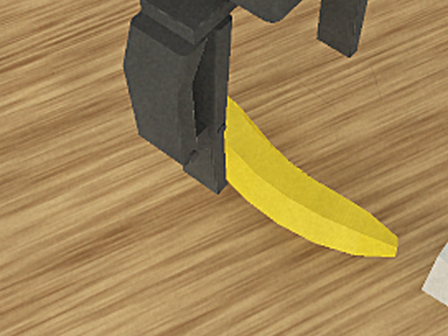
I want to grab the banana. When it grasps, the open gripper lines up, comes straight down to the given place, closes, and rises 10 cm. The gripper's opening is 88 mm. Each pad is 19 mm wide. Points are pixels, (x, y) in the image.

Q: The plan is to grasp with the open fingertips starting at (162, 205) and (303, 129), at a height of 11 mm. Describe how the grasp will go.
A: It's held firmly, and lifts cleanly.
